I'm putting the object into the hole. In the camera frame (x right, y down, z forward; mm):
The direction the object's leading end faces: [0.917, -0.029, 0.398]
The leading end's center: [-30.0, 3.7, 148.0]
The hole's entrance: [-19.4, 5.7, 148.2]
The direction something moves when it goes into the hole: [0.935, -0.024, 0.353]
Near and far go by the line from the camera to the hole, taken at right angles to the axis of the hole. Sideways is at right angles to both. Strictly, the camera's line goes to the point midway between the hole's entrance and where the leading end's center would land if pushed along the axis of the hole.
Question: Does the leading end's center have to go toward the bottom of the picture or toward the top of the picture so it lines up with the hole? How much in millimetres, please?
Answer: Down, 2.3 mm
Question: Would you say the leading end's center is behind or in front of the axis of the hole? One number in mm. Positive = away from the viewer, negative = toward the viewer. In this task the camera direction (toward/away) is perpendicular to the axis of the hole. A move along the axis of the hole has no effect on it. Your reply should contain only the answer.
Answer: 3.5
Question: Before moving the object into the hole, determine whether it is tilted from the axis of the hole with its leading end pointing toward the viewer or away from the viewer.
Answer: Away
